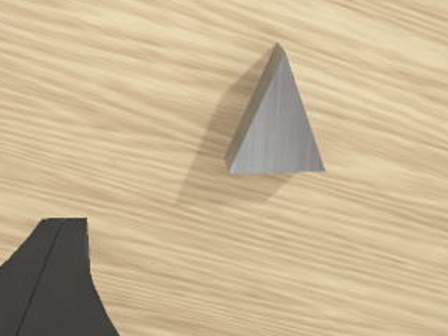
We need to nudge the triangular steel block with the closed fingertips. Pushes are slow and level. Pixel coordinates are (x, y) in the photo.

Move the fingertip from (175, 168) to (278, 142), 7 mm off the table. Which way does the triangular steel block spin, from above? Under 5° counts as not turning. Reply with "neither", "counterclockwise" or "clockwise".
counterclockwise
